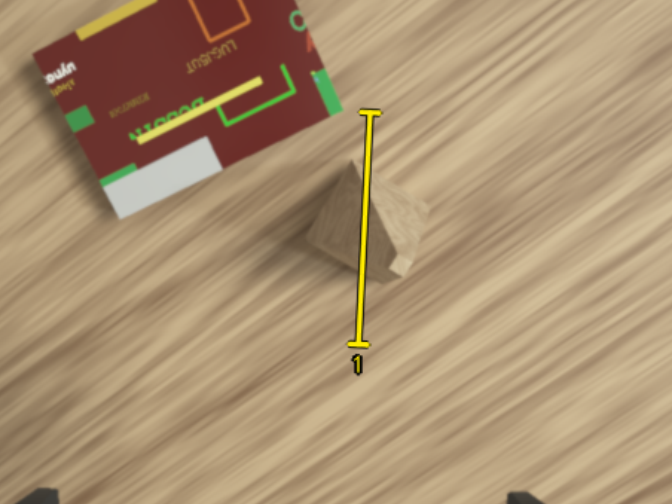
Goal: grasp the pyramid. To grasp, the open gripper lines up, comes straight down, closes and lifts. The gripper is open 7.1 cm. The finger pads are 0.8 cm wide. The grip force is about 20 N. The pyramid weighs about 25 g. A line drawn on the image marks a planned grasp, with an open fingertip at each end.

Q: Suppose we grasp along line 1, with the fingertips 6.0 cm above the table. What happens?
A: It slips out as the fingers close.
